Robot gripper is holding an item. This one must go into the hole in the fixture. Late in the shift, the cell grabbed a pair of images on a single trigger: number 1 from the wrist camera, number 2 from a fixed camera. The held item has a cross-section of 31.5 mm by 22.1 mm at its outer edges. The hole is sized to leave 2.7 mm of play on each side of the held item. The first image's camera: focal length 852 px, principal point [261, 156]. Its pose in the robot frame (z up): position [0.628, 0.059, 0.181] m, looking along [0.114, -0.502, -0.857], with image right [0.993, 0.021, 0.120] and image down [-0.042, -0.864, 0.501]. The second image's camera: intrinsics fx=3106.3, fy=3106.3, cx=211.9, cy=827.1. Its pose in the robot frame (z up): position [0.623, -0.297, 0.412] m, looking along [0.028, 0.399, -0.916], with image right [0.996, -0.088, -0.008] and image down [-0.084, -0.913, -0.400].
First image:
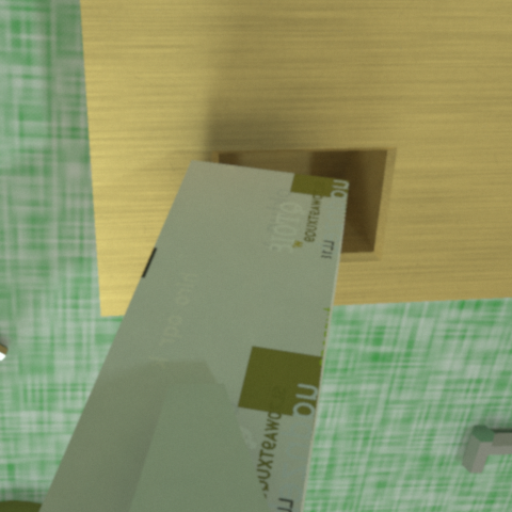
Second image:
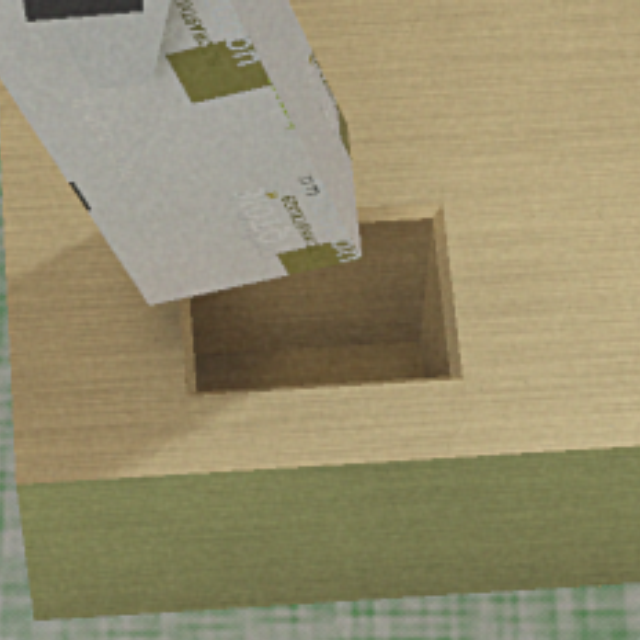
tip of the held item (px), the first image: [266, 214]
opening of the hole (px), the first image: [301, 208]
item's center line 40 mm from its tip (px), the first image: [227, 358]
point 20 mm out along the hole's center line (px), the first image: [317, 263]
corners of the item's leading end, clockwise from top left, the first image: [191, 160], [349, 180], [338, 266], [191, 245]
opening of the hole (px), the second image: [316, 297]
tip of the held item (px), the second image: [248, 214]
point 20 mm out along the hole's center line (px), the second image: [319, 218]
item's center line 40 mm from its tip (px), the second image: [165, 67]
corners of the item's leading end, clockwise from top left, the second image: [139, 172], [347, 124], [361, 259], [149, 305]
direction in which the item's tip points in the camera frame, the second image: [0.28, 0.31, 0.91]
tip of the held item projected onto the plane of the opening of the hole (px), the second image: [248, 262]
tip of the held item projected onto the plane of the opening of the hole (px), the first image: [260, 183]
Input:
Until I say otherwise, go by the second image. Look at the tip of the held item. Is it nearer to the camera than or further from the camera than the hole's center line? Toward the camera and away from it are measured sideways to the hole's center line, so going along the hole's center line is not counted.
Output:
further
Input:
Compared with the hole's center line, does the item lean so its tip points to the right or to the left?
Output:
right
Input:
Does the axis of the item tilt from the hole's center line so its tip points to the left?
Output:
no
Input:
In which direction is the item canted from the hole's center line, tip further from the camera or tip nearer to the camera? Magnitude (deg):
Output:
further, 5 degrees
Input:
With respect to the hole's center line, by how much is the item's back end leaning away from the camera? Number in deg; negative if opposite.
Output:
-5
